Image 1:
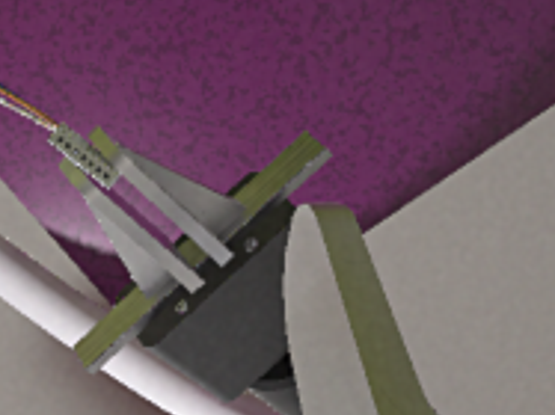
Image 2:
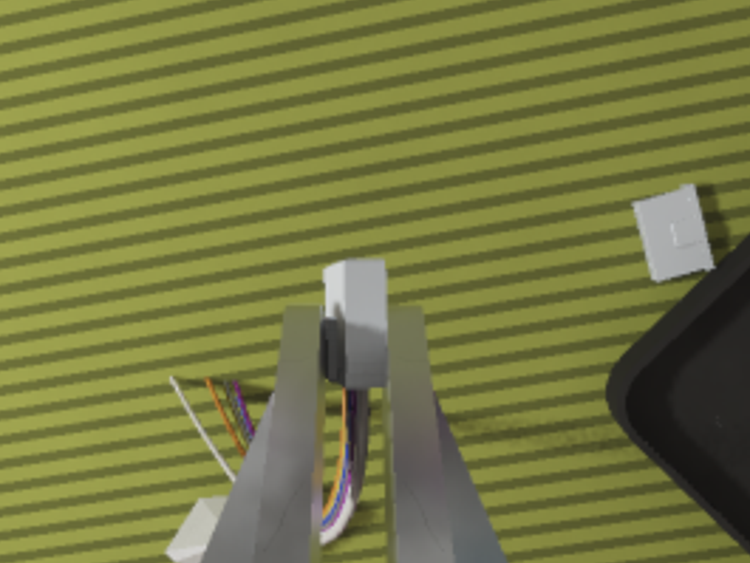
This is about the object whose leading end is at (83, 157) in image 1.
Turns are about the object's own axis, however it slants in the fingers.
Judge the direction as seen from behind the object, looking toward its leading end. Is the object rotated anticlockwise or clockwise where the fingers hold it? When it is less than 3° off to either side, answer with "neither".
Clockwise
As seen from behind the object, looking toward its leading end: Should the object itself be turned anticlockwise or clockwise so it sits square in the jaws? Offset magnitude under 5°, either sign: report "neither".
Anticlockwise
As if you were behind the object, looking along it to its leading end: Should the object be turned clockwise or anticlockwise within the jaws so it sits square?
Anticlockwise
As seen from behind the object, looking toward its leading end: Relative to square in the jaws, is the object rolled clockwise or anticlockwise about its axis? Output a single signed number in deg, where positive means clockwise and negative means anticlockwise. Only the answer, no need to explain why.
8
